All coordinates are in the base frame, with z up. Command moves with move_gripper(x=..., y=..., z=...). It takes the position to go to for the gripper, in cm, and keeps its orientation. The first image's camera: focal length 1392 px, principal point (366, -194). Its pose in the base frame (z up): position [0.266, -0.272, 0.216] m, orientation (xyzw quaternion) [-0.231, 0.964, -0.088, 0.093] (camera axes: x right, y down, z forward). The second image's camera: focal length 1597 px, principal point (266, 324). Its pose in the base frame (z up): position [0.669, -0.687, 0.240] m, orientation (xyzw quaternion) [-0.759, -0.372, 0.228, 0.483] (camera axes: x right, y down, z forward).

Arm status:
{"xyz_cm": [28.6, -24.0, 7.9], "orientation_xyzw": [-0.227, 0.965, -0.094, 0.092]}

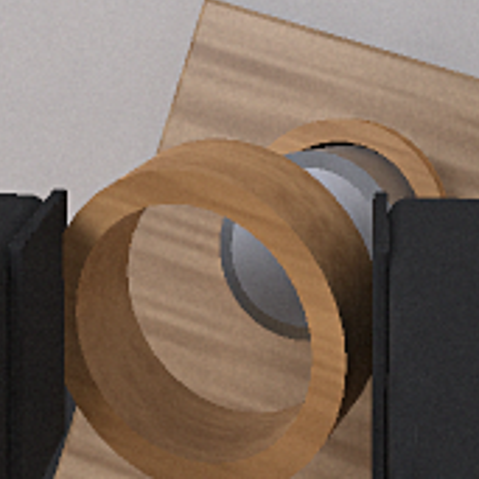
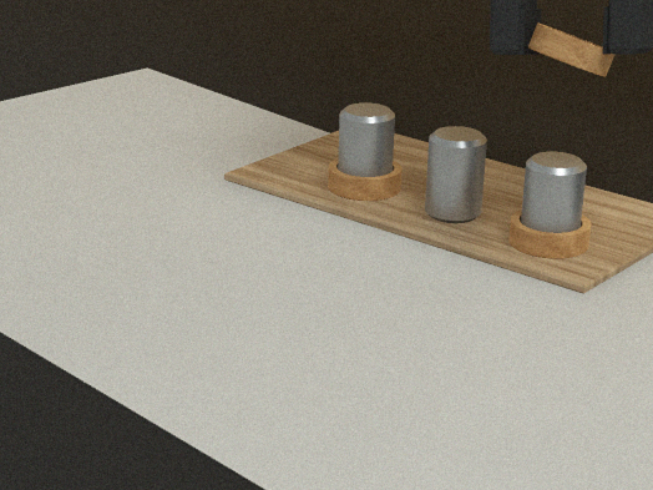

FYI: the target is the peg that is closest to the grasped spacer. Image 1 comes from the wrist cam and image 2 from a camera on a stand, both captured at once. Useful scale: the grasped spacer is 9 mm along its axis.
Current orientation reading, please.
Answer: [-0.227, 0.965, -0.094, 0.092]
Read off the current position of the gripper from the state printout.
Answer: [28.6, -24.0, 7.9]
